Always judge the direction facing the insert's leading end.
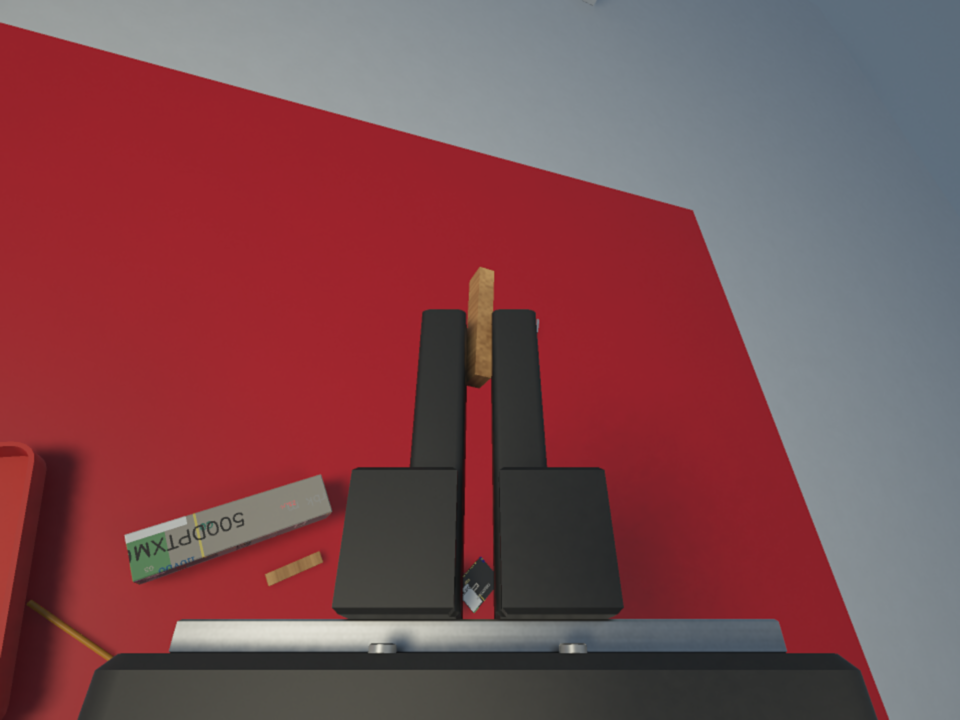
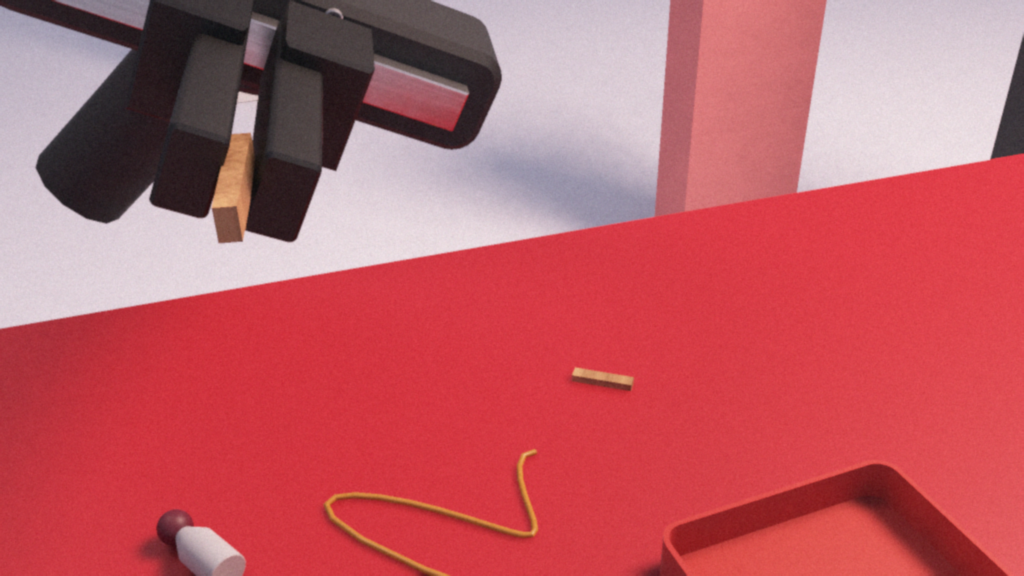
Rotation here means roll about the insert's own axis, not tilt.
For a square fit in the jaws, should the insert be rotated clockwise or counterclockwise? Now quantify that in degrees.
clockwise, 24°

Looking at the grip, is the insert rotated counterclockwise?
yes

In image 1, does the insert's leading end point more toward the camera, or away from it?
away
